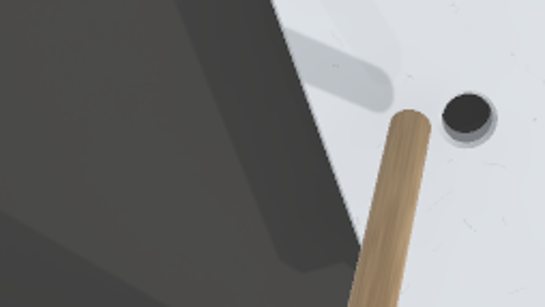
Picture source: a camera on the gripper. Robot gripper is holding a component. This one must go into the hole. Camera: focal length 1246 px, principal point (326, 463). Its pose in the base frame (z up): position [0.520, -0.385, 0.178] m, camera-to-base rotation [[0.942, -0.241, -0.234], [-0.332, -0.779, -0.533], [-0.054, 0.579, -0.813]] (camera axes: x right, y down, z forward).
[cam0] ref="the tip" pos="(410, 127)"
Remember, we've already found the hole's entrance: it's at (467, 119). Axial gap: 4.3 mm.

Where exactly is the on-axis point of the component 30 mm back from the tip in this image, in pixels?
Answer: (374, 297)
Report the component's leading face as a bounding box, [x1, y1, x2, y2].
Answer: [389, 109, 431, 145]
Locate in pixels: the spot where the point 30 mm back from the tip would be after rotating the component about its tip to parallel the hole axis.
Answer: (410, 237)
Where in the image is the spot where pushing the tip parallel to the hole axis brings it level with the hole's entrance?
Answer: (410, 115)
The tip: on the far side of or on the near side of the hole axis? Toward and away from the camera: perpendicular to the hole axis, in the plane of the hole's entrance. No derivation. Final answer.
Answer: near side
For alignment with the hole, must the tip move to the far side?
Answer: yes
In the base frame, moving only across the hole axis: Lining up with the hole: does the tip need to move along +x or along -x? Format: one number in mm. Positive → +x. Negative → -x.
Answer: 6.4
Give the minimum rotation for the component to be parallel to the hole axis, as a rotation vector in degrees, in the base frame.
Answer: [-11, 11, 0]
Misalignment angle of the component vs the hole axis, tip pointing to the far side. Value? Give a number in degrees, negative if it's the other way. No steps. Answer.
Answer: -13.7
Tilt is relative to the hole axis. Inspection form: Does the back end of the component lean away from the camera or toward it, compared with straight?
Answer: The back end leans 13.7° away from the camera.
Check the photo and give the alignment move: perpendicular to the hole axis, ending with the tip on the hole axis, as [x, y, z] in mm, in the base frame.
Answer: [6.4, -2.7, 0.0]
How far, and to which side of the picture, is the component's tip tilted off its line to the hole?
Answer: 8.1° to the right
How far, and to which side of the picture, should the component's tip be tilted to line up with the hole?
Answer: 8.1° to the left
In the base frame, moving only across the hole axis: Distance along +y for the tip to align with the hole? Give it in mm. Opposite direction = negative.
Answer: -2.7
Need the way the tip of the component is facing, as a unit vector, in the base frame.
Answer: [0.19, 0.20, -0.96]
